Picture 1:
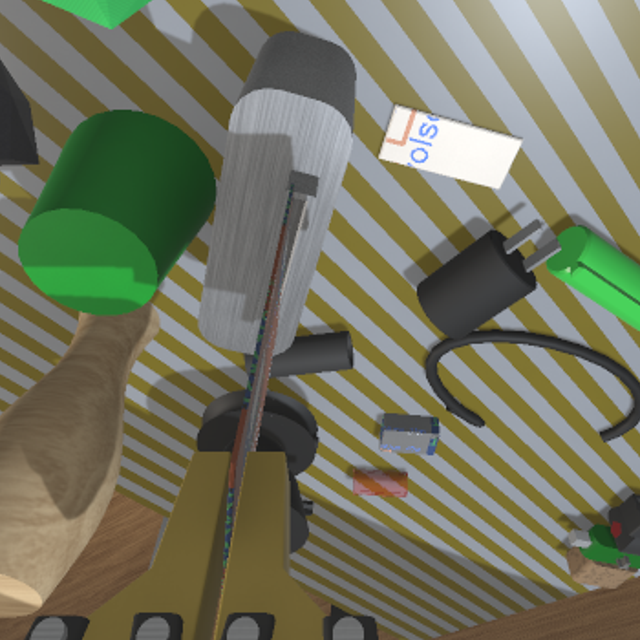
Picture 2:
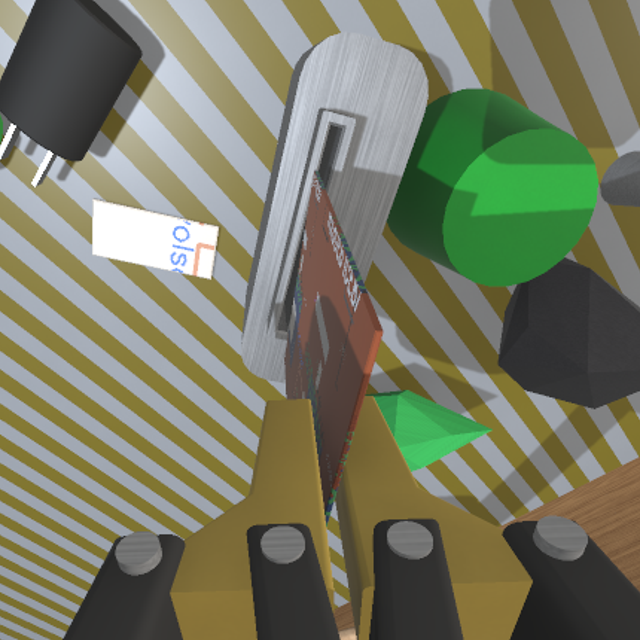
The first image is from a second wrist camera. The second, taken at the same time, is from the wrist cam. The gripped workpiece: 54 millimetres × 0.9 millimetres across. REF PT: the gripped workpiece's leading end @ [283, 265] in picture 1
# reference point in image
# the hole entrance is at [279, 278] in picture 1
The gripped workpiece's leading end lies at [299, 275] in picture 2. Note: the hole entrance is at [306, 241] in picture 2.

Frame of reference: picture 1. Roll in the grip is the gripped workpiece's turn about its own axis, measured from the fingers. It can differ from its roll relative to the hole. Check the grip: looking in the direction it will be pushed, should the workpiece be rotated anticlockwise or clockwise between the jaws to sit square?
It should be rotated anticlockwise between the jaws.
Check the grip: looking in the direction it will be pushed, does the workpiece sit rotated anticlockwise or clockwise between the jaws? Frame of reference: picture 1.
It sits rotated clockwise between the jaws.
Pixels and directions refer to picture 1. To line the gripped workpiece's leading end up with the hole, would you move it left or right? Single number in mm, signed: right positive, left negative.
0
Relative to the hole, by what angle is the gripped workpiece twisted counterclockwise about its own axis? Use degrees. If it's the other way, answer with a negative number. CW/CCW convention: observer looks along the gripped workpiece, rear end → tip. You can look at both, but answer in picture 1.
+6
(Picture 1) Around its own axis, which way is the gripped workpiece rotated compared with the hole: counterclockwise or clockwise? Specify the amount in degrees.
6° counterclockwise
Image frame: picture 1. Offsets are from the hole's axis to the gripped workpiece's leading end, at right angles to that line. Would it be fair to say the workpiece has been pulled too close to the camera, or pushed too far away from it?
pulled
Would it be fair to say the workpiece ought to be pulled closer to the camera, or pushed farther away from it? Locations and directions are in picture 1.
pushed
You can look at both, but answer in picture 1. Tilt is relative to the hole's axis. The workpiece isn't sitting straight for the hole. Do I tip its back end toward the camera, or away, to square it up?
Away
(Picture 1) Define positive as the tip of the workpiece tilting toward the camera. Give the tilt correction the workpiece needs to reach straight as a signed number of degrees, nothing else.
2
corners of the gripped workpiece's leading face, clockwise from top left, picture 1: [290, 187], [294, 188], [277, 331], [274, 330]
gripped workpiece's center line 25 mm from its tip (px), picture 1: [272, 323]
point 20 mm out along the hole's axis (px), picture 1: [270, 323]
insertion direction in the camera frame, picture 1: [0.01, -0.62, 0.78]
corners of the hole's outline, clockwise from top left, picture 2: [330, 125], [343, 128], [286, 332], [276, 330]
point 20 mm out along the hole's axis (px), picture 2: [311, 264]
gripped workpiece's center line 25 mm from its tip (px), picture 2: [304, 314]
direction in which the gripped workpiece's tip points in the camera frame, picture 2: [0.00, -0.61, 0.80]
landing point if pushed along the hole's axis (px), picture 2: [298, 270]
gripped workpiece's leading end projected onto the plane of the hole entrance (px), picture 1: [285, 256]
